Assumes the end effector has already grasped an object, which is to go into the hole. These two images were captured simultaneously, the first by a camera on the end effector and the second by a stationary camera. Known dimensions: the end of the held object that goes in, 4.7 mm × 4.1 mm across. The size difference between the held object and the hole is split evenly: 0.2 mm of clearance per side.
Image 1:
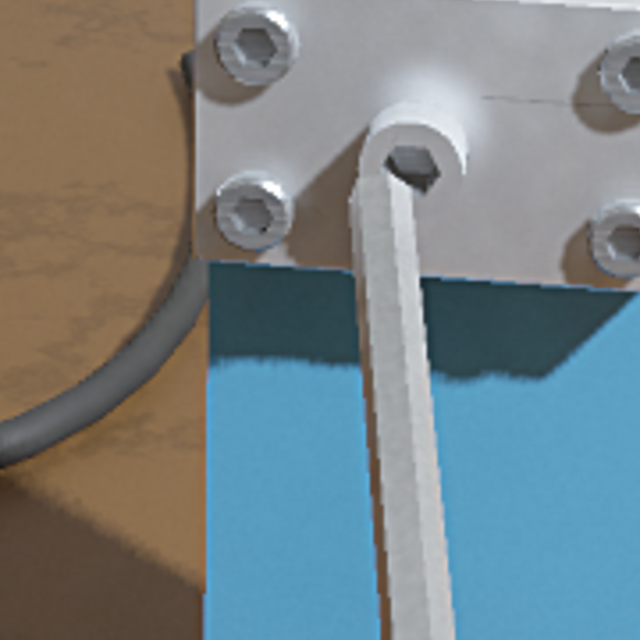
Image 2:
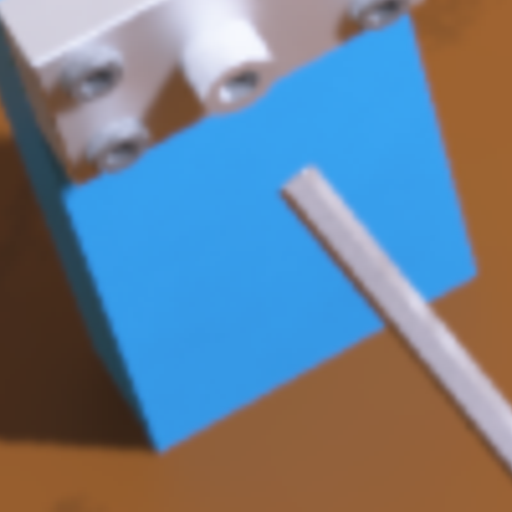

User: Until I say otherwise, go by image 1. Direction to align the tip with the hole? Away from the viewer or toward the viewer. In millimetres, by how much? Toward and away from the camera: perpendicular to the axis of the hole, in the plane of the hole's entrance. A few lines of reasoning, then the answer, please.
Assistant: Image 1: tip at [379, 191], hole at [410, 171]
Image 2: tip at [294, 178], hole at [240, 86]
Let g be the gap along the axis, d the offset away from image 1's camera, and s the offset to the right in image 1
s ≈ -2.0 mm
In image 1 it looks 2.0 mm out along the axis: 0.35 g + 0.94 d + 0.01 s = 2.0
In image 2 it looks 11.2 mm out along the axis: 0.85 g + 0.49 d + 0.18 s = 11.2
Solving: g = 15.7 mm, d = -3.7 mm
Final answer: away, 3.7 mm
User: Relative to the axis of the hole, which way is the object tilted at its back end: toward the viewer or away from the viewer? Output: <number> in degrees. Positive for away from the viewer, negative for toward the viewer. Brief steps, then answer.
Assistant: Tip at [379, 191]
30 mm back along its center line: [407, 514]
If it were straight, that would be at [330, 358]
The difference has a component of 154.2 px away from the viewer
At about 13.81 px/mm, that's 154.2 / 13.81 = 11.2 mm
Its back end leans asin(11.2 / 30) = 22° that way, so its tip points toward the viewer
Final answer: +22
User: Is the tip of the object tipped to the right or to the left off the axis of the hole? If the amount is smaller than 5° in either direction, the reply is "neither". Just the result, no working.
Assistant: left
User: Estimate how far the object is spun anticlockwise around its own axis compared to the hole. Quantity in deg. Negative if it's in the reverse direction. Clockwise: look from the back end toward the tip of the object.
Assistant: +15
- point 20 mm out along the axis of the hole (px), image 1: [386, 262]
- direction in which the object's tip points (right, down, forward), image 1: [-0.14, -0.73, 0.67]
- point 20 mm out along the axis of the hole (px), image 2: [328, 221]
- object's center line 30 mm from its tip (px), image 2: [473, 398]
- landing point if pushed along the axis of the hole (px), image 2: [225, 71]
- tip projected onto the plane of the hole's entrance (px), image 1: [398, 124]
